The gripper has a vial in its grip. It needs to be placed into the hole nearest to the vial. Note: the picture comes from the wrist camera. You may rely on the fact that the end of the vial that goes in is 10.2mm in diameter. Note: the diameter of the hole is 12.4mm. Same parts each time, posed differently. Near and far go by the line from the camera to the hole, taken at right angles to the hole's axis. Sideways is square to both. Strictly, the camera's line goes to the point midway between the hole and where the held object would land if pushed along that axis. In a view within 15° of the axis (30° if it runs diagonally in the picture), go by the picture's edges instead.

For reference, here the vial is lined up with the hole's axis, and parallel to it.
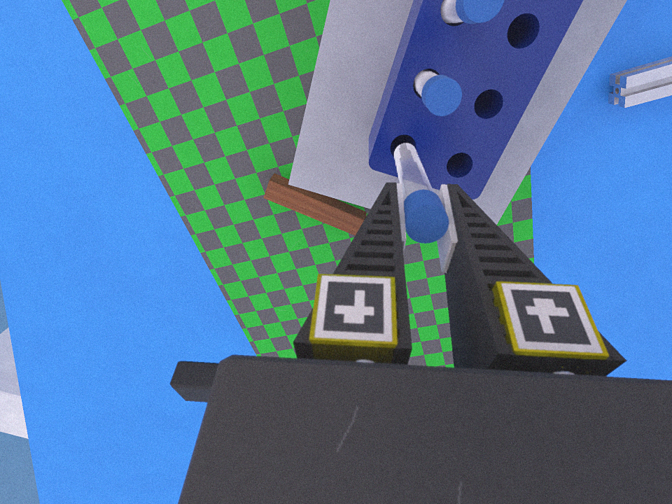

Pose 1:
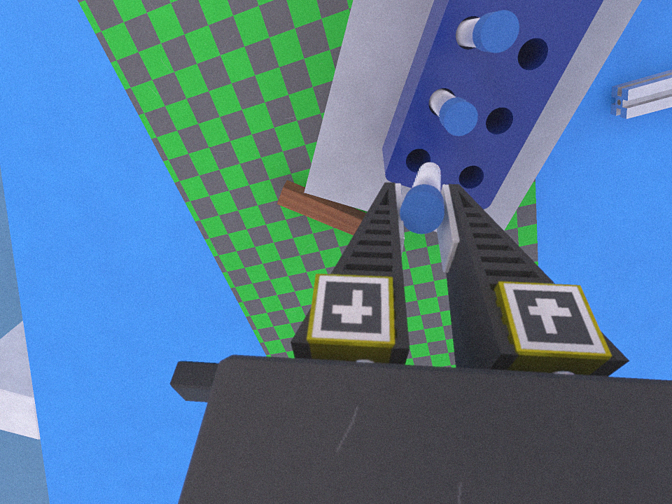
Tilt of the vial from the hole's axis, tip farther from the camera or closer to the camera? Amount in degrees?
13° farther
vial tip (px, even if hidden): (429, 173)
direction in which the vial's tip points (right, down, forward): [0.26, -0.35, 0.90]

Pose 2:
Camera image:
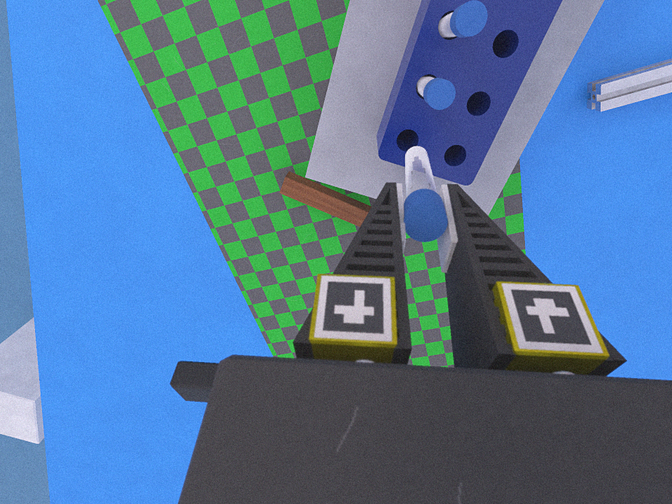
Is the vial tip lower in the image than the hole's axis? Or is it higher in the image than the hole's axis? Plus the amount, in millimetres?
2.3 mm higher
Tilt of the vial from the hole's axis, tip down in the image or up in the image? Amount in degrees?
0°
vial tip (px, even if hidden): (416, 156)
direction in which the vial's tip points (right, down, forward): [0.15, -0.48, 0.86]

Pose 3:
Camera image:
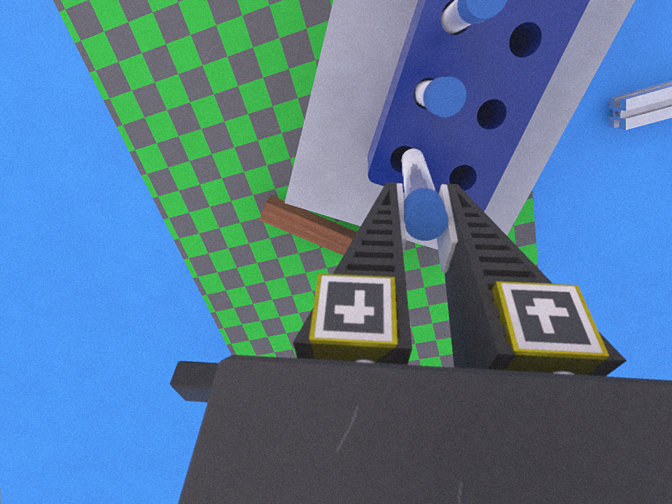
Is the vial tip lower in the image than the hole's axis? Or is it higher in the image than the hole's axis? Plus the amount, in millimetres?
0.2 mm higher
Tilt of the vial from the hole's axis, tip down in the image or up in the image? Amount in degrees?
3° up
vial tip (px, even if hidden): (412, 159)
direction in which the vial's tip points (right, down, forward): [0.13, -0.46, 0.88]
